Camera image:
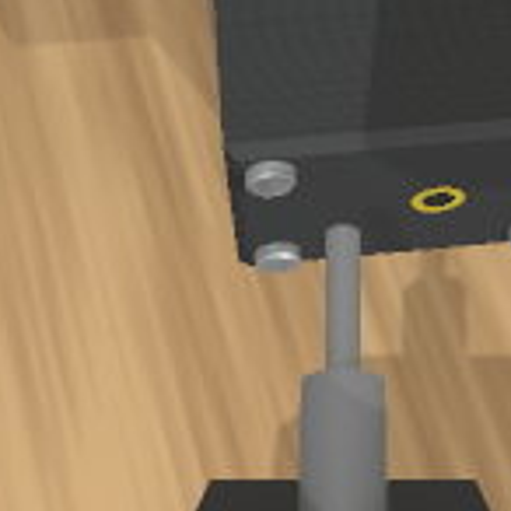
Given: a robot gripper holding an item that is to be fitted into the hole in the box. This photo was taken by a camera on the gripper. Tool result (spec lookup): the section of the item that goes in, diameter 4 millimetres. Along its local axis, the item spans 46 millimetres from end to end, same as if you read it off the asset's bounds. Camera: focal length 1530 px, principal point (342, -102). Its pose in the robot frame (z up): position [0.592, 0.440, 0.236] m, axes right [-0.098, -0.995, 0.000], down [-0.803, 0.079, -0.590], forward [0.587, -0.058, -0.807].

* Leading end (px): (342, 228)
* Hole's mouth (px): (438, 199)
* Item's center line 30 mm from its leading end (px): (342, 496)
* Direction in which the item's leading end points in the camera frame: [0.00, -0.81, 0.59]
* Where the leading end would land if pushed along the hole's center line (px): (333, 141)
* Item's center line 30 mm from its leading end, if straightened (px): (371, 495)
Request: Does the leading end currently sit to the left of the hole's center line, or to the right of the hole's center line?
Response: Left
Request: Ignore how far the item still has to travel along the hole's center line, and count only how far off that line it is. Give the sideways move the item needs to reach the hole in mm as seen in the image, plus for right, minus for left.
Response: +12 mm
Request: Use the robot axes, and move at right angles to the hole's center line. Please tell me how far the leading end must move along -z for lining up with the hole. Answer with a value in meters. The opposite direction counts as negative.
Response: 0.019
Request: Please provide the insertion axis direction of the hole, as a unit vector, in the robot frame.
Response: [1.00, 0.00, 0.00]
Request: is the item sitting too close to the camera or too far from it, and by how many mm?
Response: too close to the camera, 20 mm
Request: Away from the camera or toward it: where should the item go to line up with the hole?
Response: Away from it
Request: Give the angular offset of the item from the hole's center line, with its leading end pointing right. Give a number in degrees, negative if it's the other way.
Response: 6
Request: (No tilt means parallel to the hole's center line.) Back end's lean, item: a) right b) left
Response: b
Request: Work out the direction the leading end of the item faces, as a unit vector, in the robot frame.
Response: [1.00, -0.10, 0.00]
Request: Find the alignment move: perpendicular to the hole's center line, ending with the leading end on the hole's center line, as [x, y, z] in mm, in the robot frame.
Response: [0.0, -13.7, -19.2]
